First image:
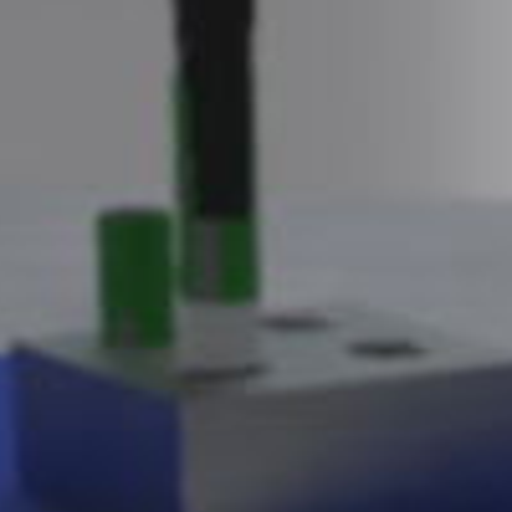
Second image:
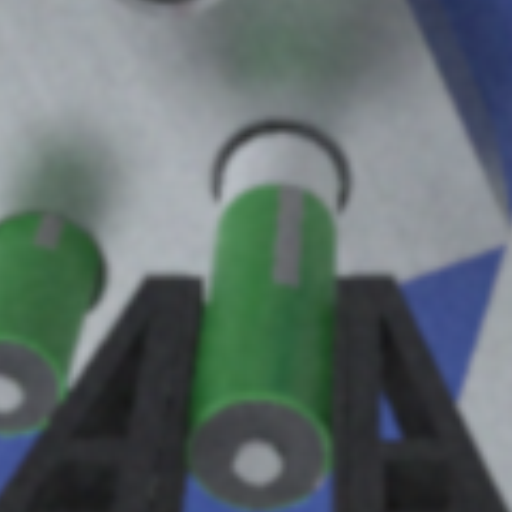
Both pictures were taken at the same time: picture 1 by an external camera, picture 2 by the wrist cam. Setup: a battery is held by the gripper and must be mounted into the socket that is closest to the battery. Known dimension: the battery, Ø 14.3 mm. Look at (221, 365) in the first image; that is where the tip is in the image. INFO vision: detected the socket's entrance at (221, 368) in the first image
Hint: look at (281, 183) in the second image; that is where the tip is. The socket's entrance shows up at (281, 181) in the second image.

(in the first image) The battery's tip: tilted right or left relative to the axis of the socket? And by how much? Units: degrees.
0.0 deg
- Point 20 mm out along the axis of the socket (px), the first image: (218, 252)
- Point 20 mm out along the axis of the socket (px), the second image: (273, 273)
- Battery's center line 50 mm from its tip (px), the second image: (258, 455)
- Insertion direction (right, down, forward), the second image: [0.00, -0.38, 0.93]
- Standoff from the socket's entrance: 0.5 mm
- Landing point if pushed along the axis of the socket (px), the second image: (281, 181)
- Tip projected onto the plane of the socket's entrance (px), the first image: (221, 368)
